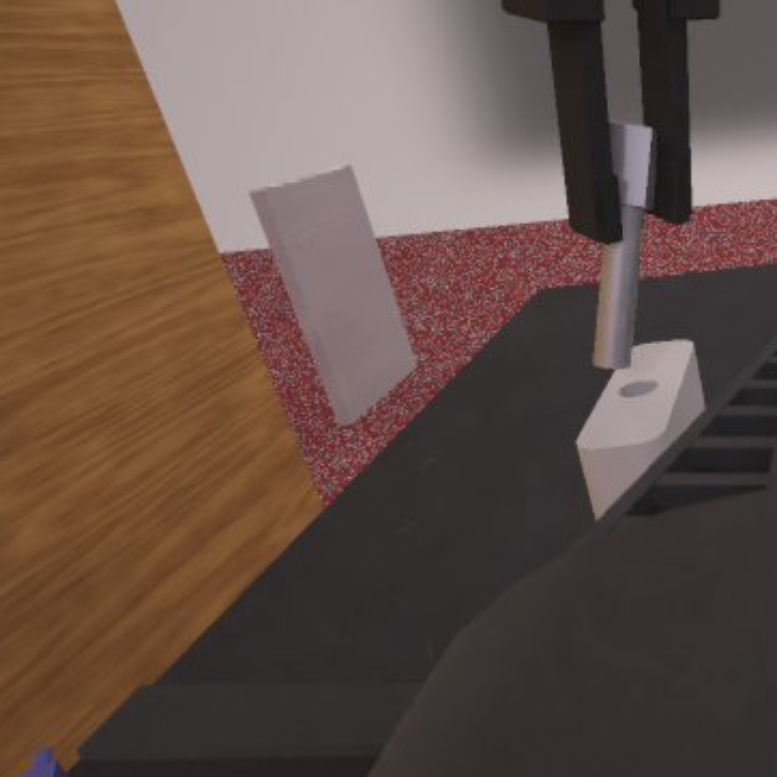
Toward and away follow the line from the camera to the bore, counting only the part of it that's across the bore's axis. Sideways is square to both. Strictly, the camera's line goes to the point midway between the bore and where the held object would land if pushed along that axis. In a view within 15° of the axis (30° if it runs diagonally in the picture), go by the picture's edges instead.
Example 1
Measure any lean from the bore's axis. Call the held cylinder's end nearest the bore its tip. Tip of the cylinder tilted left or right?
Left
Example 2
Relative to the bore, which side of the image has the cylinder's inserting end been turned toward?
Left
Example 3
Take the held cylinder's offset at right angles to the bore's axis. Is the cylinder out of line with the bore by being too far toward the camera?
Yes
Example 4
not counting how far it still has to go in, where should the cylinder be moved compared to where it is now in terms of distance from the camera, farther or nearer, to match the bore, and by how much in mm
farther, 3 mm
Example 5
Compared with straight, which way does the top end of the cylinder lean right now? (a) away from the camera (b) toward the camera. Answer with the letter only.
a
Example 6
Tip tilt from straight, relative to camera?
9.1° toward the camera.
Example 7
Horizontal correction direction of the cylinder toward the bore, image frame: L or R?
R
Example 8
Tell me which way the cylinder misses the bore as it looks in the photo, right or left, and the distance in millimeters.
Left, 7 millimeters
